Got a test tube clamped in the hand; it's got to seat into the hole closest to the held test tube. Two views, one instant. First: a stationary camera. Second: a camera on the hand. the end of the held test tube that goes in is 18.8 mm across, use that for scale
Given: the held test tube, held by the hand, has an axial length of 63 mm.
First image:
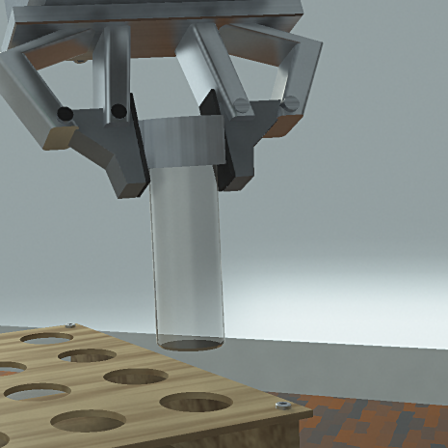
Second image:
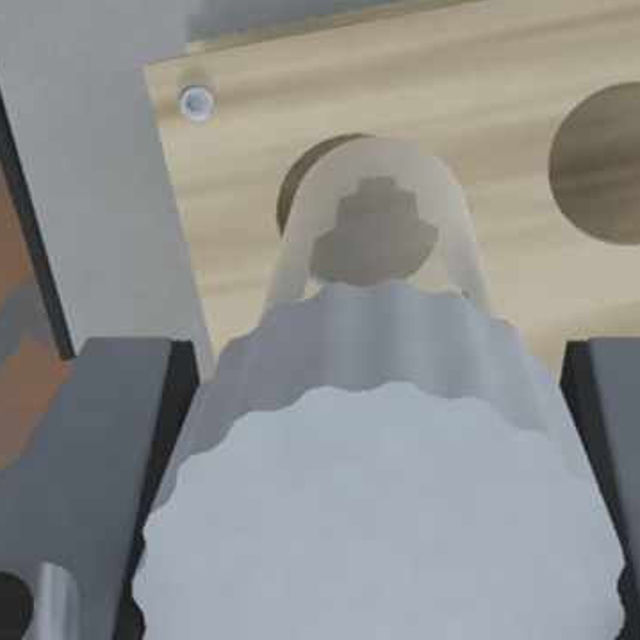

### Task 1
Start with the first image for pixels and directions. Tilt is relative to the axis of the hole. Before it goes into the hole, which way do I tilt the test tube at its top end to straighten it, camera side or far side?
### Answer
Camera side
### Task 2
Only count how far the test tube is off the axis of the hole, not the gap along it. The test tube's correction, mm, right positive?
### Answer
0.9 mm
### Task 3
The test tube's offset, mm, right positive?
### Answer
-0.9 mm
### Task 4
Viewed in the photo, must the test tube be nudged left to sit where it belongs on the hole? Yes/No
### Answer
No
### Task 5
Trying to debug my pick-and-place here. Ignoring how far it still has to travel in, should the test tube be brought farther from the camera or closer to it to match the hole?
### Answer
Farther
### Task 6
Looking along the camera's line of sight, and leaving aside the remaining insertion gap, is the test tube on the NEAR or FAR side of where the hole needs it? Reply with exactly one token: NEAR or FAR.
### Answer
NEAR
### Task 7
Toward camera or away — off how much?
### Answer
4.8 mm toward the camera.
